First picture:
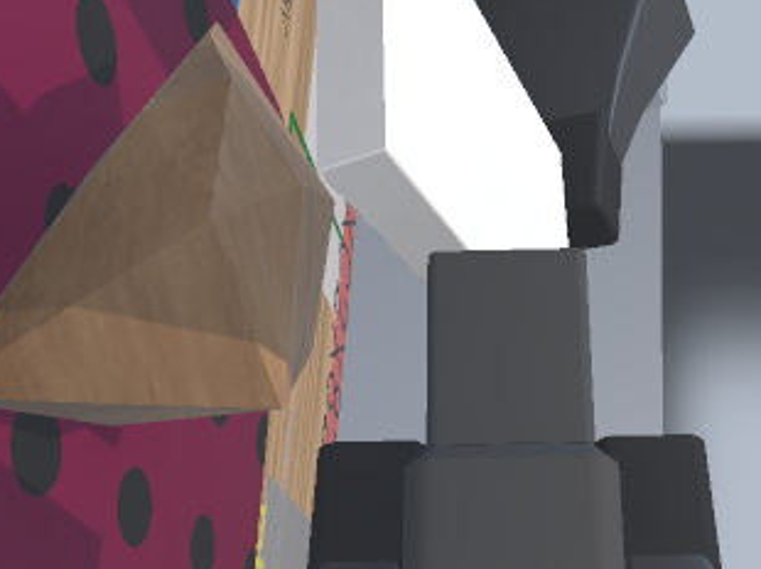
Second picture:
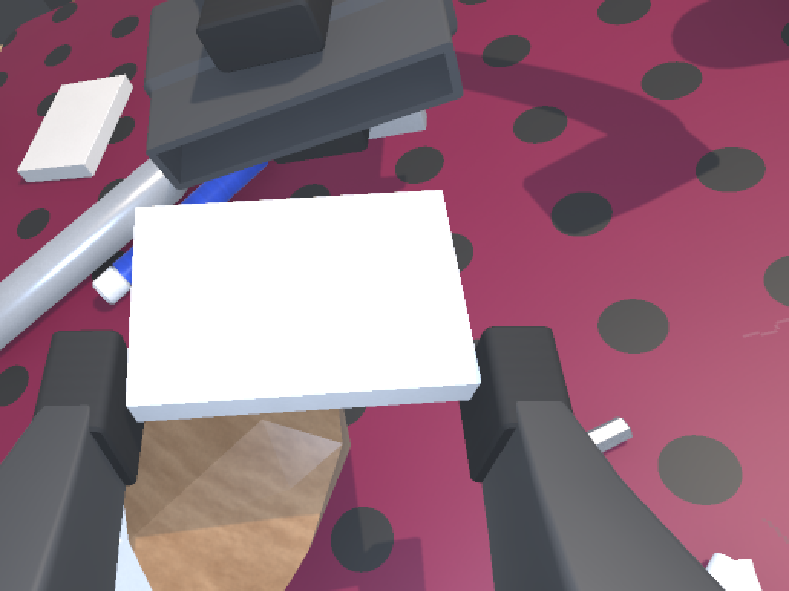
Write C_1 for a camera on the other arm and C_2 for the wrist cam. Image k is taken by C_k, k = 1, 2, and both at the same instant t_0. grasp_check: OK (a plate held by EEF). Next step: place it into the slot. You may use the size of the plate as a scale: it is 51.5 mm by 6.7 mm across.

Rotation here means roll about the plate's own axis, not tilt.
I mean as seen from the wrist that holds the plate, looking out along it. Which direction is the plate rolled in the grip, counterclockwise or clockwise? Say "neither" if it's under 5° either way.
neither
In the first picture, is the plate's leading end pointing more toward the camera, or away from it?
toward
